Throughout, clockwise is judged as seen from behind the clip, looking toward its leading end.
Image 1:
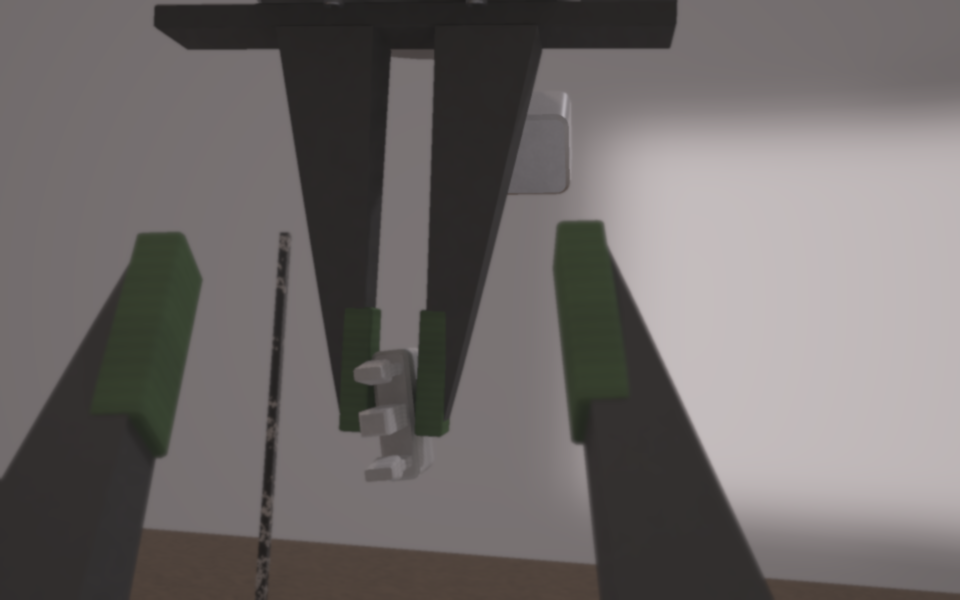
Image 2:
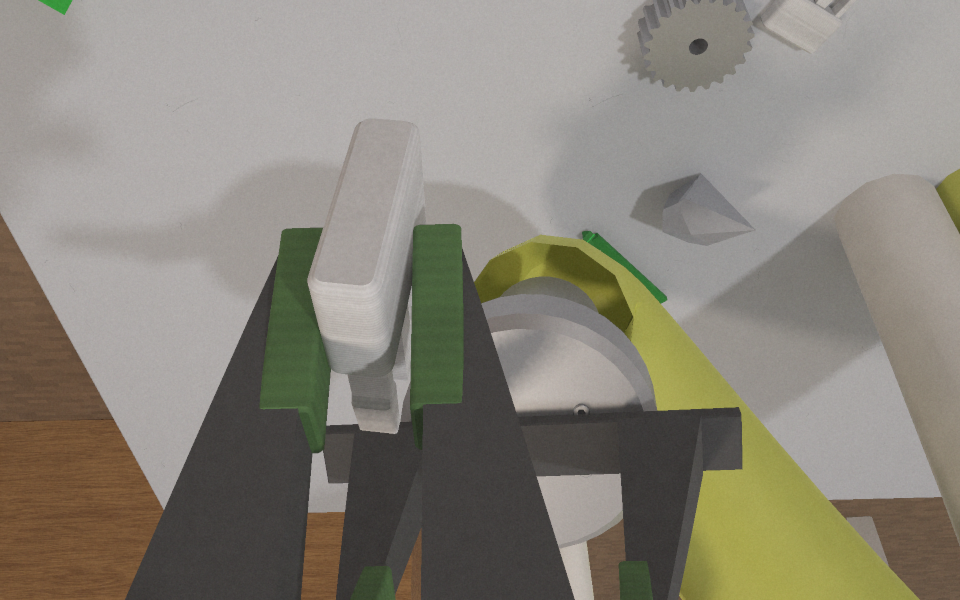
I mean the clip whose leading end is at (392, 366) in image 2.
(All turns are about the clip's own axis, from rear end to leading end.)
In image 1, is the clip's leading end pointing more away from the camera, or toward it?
toward
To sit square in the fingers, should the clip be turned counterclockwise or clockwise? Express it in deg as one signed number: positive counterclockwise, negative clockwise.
9
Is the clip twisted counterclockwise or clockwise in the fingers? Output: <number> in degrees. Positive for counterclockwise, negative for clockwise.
-9
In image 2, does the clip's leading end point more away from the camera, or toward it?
away
